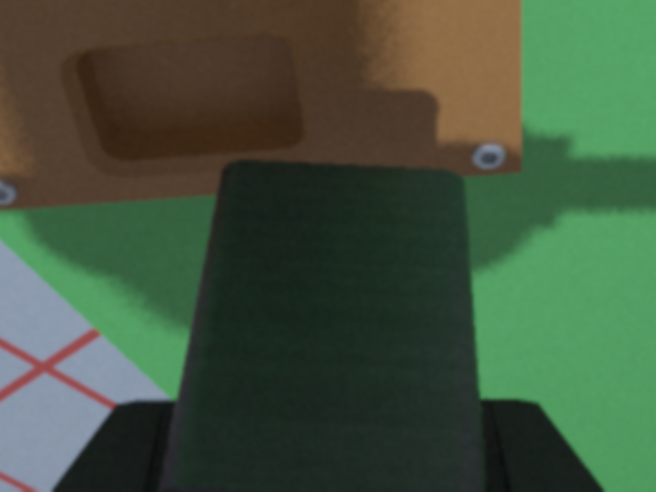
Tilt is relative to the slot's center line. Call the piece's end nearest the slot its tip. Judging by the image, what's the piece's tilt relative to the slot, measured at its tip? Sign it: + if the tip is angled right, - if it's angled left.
3°

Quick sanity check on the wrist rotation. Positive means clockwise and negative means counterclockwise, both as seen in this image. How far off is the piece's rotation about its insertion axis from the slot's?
6°

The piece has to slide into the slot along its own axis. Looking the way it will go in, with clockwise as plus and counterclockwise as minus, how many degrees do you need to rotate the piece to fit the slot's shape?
-6°

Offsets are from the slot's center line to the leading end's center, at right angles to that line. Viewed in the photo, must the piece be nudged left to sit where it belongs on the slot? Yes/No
Yes

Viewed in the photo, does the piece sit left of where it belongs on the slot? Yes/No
No

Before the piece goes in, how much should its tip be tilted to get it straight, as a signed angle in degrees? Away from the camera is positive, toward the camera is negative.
+4°
